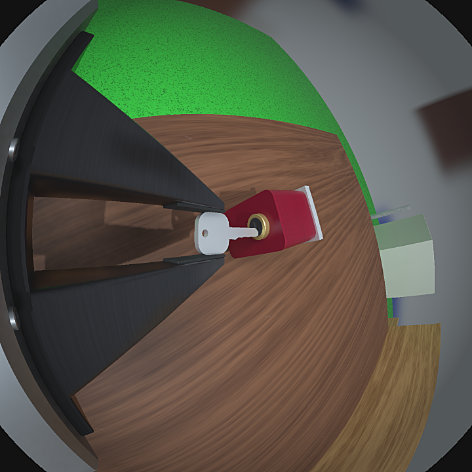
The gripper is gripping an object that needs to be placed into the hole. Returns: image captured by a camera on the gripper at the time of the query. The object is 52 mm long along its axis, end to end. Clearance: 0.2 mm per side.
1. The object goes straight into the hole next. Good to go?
Not yet. Swing the object's rear end 7° down in the image and 14° away from the camera, pivoting on its tip. Roll it 13° counterclockwise, as seen from its rear end. Move the object 0.0046 m up in the image and 0.0018 m away from the camera. Then slide it straight in.
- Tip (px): (257,233)
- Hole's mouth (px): (255,227)
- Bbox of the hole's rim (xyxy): [253, 221, 258, 232]
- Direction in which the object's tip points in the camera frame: [0.65, -0.01, 0.76]
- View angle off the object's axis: 34°
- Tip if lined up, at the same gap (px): (254,227)
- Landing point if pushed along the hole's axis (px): (258,233)
